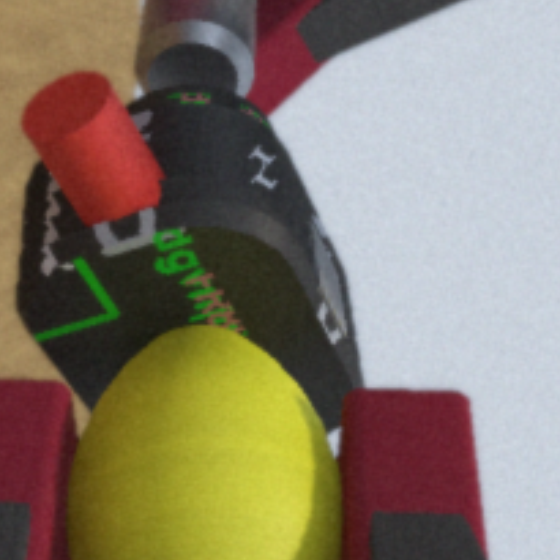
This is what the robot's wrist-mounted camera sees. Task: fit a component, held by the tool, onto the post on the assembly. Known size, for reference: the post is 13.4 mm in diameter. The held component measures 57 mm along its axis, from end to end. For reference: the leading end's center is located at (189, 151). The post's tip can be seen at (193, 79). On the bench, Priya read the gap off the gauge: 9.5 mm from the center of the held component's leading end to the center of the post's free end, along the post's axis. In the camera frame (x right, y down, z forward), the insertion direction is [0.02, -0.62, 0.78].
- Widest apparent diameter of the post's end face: 90 px
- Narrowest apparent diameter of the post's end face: 72 px
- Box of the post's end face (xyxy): [147, 42, 238, 115]
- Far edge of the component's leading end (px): (183, 214)
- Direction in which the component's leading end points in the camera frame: [-0.07, -0.65, 0.75]
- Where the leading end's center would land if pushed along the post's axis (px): (194, 96)
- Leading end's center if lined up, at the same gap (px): (188, 134)
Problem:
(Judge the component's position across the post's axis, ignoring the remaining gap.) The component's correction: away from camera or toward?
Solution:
Toward the camera.
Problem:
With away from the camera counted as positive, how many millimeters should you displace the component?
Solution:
-2 mm
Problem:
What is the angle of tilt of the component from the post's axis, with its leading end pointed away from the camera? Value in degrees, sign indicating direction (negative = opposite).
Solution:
-2
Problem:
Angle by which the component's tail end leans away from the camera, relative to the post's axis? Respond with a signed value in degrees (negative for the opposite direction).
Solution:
+2
